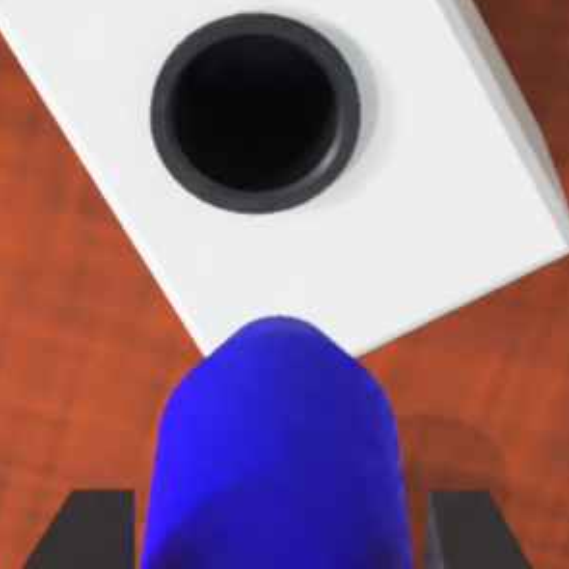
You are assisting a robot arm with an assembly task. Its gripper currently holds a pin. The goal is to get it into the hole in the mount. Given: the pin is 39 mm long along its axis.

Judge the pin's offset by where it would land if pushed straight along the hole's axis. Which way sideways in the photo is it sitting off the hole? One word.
right

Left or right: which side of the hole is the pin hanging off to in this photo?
right

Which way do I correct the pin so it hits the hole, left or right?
left

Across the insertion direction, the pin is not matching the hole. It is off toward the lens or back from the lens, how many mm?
Back from the lens, 2.3 mm.

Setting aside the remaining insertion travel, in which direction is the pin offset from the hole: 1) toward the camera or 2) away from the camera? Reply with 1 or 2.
2

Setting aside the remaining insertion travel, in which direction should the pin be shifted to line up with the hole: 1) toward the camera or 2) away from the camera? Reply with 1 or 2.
1
